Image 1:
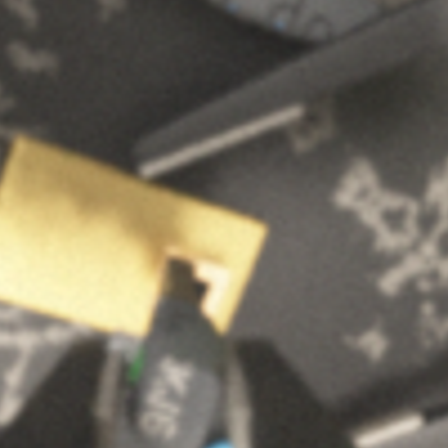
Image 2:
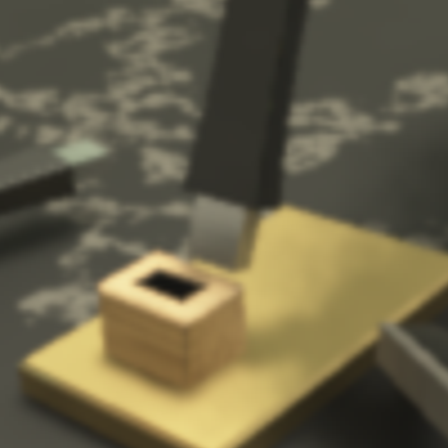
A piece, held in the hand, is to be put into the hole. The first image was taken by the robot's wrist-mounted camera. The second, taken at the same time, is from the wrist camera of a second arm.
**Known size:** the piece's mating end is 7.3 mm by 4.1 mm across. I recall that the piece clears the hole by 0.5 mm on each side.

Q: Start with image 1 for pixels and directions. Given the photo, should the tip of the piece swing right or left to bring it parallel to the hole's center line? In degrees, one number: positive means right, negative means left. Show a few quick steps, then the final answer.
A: Tip at x=174, y=278
50 mm back along its center line: x=174, y=336
If it were straight, that would be at x=275, y=371
The difference has a component of 94.9 px left
At about 6.04 px/mm, that's 94.9 / 6.04 = 15.7 mm
Its back end leans asin(15.7 / 50) = 18° that way, so its tip points right
Final answer: -18

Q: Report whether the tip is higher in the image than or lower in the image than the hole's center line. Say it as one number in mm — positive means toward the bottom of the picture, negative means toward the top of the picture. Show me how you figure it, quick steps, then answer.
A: Tip at x=174, y=278, hole at x=195, y=297
Gap along the axis ≈ 0.9 mm
Pushed straight in, it lands at x=172, y=277
Its miss has a component of 22.6 px toward the top of the picture
Scale that way ≈ 4.66 px/mm
Offset = 22.6 / 4.66 = 4.8 mm
Final answer: -4.8

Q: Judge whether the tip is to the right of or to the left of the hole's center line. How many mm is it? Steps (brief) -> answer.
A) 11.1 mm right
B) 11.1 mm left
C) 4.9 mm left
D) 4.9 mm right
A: Tip at x=174, y=278, hole at x=195, y=297
Gap along the axis ≈ 0.9 mm
Pushed straight in, it lands at x=172, y=277
Its miss has a component of 22.6 px left
Scale that way ≈ 4.65 px/mm
Offset = 22.6 / 4.65 = 4.9 mm
Final answer: C

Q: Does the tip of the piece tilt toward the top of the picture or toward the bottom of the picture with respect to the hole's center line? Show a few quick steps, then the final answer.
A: Tip at x=174, y=278
50 mm back along its center line: x=174, y=336
If it were straight, that would be at x=275, y=371
The difference has a component of 40.3 px toward the top of the picture
At about 6.02 px/mm, that's 40.3 / 6.02 = 6.7 mm
Its back end leans asin(6.7 / 50) = 8° that way, so its tip points toward the bottom of the picture
Final answer: down

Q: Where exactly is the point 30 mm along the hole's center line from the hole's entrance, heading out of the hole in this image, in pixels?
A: x=251, y=349

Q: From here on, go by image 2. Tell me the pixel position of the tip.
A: x=217, y=264

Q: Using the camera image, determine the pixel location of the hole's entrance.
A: x=170, y=284

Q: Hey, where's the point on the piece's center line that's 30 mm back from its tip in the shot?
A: x=261, y=30

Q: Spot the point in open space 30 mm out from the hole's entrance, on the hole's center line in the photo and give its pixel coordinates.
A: x=155, y=56

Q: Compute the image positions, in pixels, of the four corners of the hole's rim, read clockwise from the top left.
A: x=132, y=283, x=158, y=267, x=208, y=286, x=181, y=302

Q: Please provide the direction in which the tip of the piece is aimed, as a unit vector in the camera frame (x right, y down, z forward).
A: [-0.16, 0.97, 0.16]

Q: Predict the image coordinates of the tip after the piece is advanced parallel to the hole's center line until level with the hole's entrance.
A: x=218, y=270
